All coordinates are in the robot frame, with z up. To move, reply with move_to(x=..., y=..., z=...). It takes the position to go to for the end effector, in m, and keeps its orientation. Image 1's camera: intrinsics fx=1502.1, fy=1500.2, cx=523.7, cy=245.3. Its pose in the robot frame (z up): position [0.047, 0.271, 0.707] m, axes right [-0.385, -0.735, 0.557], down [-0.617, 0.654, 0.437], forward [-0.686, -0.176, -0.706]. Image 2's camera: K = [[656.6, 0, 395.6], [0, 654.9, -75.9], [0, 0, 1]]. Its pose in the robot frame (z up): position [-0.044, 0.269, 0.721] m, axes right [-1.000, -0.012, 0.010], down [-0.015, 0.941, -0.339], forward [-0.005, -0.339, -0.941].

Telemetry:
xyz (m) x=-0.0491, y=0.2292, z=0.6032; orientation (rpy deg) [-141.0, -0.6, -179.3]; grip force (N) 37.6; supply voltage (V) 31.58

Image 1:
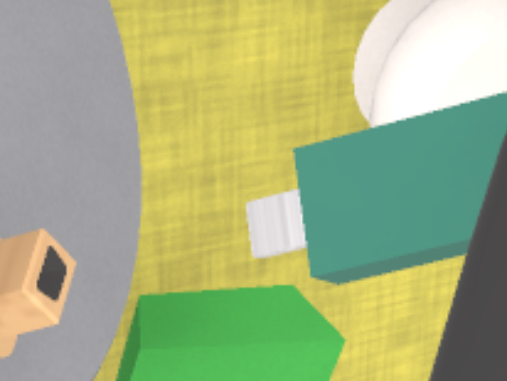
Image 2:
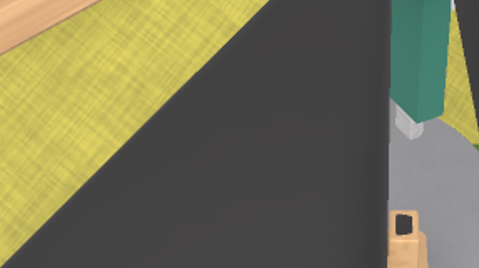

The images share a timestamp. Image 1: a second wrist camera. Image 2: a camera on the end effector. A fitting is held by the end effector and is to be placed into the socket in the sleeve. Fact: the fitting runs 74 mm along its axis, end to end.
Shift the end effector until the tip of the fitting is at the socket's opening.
move_to(x=-0.0485, y=0.2481, z=0.5862)

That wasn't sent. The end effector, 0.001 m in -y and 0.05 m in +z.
move_to(x=-0.0491, y=0.2282, z=0.6532)

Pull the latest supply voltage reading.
31.58 V
